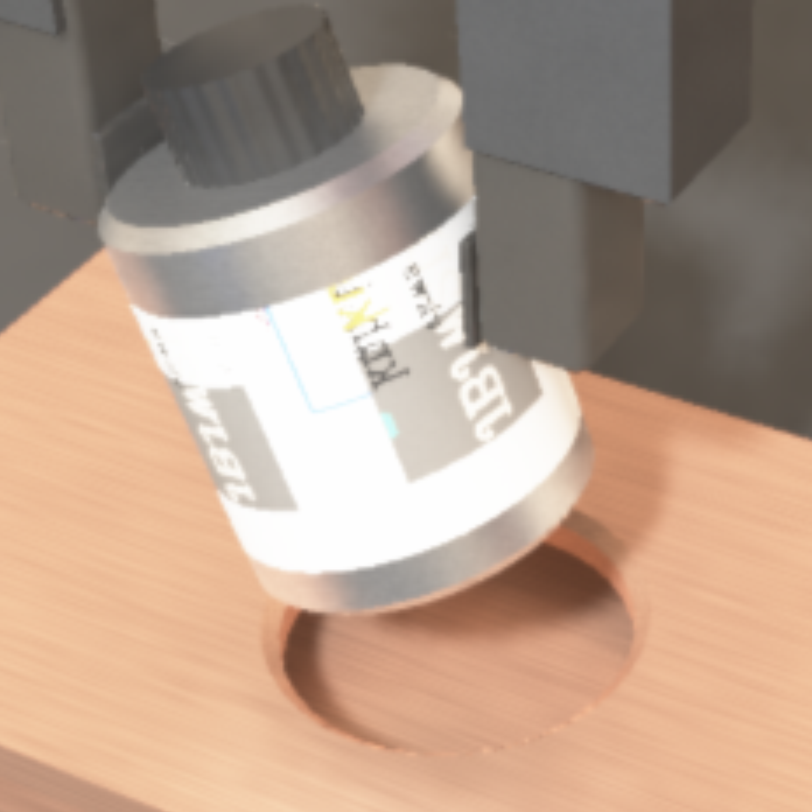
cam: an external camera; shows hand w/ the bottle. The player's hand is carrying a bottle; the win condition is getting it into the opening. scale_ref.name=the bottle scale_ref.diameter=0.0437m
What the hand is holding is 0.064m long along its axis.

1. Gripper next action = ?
Swing the bottle's rear end 15° right and 13° to the near side, pivoting on its leading end. Move the bottle 2.1 mm right and 2.0 mm to the near side. Then guide it straight in.
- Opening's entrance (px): (457, 613)
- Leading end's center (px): (430, 518)
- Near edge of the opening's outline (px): (469, 741)
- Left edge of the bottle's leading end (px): (278, 570)
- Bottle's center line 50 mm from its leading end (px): (278, 154)
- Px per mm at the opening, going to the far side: 5.5
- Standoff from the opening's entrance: 14.4 mm
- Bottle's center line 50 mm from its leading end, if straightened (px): (397, 174)
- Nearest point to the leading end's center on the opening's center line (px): (449, 526)
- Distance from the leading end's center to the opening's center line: 2.9 mm
